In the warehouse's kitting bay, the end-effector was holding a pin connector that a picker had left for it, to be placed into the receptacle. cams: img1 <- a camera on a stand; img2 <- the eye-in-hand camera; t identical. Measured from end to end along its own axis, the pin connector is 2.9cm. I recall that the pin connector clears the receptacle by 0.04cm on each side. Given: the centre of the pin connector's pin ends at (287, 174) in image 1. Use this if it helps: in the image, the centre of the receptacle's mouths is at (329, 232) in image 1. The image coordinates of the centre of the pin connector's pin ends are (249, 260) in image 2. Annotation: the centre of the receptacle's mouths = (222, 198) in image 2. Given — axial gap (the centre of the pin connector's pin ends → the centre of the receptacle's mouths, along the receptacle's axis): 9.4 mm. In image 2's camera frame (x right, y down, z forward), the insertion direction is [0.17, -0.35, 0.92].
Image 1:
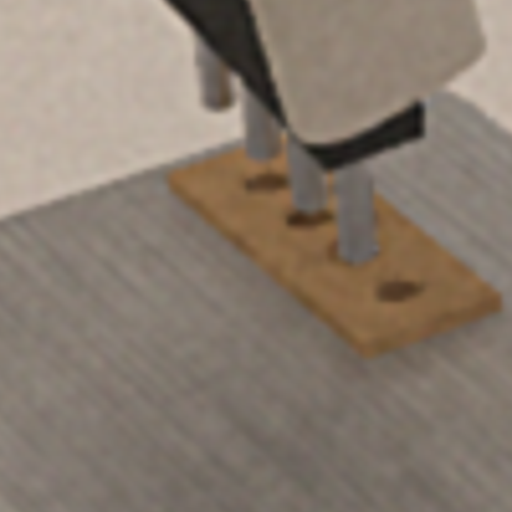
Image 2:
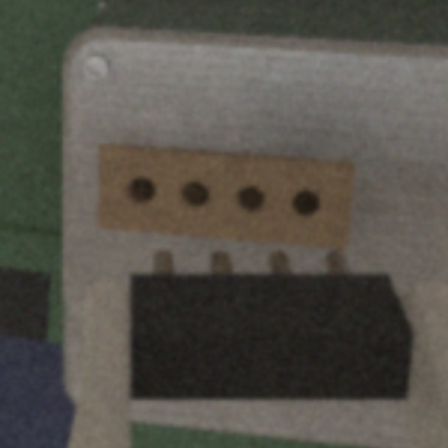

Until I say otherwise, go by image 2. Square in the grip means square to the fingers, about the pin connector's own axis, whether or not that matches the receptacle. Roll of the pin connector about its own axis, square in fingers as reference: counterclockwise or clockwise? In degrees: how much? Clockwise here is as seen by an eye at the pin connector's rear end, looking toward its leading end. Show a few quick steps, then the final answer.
Across its leading end, its midline runs from (153, 260) to (345, 260)
Square in the fingers, that would run from (153, 260) to (345, 260)
So it's rolled about 0°
=> 0°

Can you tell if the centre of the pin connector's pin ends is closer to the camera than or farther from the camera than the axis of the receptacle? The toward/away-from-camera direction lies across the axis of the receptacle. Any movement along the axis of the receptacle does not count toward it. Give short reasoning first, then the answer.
Image 2: leading end at (249, 260), receptacle at (222, 198)
Image 1: leading end at (287, 174), receptacle at (329, 232)
Let g be the gap along the axis, d the offset away from image 2's camera, and s the offset to the right in image 2
s ≈ 5.7 mm
In image 2 it looks 7.3 mm out along the axis: 0.38 g + 0.92 d - 0.04 s = 7.3
In image 1 it looks 5.1 mm out along the axis: 0.88 g - 0.11 d - 0.46 s = 5.1
Solving: g = 9.3 mm, d = 4.3 mm
=> Farther

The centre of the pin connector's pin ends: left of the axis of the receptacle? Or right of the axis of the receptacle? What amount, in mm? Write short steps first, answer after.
Leading end at (249, 260), receptacle at (222, 198)
Gap along the axis ≈ 9.4 mm
Pushed straight in, it lands at (254, 233)
Its miss has a component of 39.5 px right
Scale that way ≈ 6.88 px/mm
Offset = 39.5 / 6.88 = 5.7 mm
=> Right, 5.7 mm

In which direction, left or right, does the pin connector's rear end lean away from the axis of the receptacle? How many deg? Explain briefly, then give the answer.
Leading end at (249, 260)
20 mm back along its center line: (263, 331)
If it were straight, that would be at (235, 326)
The difference has a component of 28.5 px right
At about 8.12 px/mm, that's 28.5 / 8.12 = 3.5 mm
Its rear end leans asin(3.5 / 20) = 10° that way, so its leading end points left
=> Right, 10°

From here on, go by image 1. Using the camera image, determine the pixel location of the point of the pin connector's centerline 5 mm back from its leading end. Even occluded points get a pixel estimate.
(282, 126)

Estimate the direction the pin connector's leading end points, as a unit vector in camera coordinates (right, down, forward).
[-0.04, 0.71, 0.71]

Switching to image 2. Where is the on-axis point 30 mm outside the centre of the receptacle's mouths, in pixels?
(197, 287)

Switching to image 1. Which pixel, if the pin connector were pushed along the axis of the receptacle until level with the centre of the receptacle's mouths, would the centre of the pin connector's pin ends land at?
(301, 273)

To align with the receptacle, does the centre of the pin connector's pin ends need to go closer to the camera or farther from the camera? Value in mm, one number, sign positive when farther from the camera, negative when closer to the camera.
6.6
